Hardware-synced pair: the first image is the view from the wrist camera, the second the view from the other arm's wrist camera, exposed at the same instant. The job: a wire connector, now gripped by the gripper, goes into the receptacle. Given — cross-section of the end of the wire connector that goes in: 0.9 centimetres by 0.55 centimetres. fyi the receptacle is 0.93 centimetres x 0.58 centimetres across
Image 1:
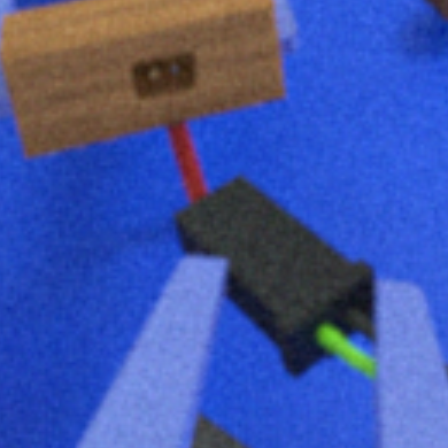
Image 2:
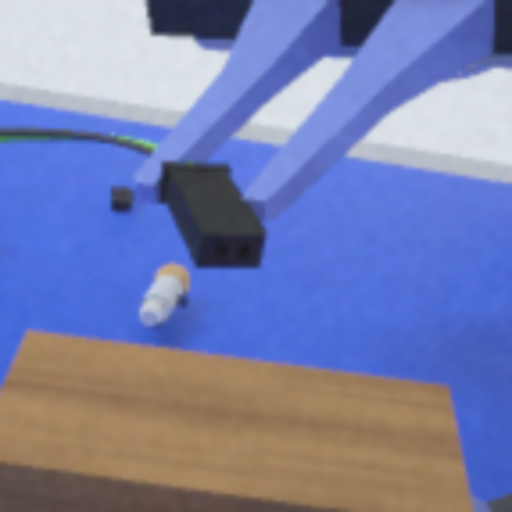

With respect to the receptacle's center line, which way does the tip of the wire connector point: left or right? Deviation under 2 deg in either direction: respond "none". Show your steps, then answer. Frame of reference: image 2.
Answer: Tip at (232, 251)
20 mm back along its center line: (194, 184)
If it were straight, that would be at (243, 177)
The difference has a component of 47.2 px left
At about 6.61 px/mm, that's 47.2 / 6.61 = 7.1 mm
Its tail end leans asin(7.1 / 20) = 21° that way, so its tip points right
Final answer: Right
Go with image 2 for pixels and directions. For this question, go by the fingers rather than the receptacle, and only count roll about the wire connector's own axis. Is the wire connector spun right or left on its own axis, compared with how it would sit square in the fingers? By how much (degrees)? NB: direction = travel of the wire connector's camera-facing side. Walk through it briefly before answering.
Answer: Across its tip, its midline runs from (199, 251) to (264, 251)
Square in the fingers, that would run from (199, 259) to (265, 242)
So it's rolled about 16° right
Final answer: Right, 16 deg
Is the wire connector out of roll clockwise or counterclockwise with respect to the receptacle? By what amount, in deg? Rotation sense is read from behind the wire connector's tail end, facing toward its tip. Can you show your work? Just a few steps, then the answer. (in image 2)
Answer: Across its tip, its midline runs from (199, 251) to (264, 251)
Matched to the receptacle, that would run from (199, 253) to (265, 248)
So it's rolled about 5° counterclockwise
Final answer: Counterclockwise, 5 deg
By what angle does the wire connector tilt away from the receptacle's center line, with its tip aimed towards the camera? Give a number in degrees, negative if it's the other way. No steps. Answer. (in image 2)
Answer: 5
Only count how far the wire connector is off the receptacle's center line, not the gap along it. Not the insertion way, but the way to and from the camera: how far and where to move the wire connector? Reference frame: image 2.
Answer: 2.2 mm closer to the camera
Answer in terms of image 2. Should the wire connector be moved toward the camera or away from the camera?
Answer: toward the camera
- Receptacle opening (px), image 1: (165, 76)
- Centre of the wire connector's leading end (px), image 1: (210, 211)
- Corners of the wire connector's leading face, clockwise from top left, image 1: (170, 212), (239, 171), (247, 209), (180, 251)
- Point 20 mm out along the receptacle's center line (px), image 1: (189, 143)
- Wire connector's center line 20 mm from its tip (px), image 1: (327, 315)
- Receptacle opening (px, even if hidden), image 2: (207, 413)
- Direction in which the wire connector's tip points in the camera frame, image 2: [0.26, 0.41, -0.87]
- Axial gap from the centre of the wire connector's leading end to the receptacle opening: 31.6 mm
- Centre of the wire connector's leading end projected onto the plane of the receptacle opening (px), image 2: (206, 429)
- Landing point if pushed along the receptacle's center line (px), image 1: (167, 89)
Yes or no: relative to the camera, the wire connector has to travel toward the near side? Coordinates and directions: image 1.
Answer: Yes
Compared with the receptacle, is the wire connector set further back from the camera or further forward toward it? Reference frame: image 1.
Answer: Further back
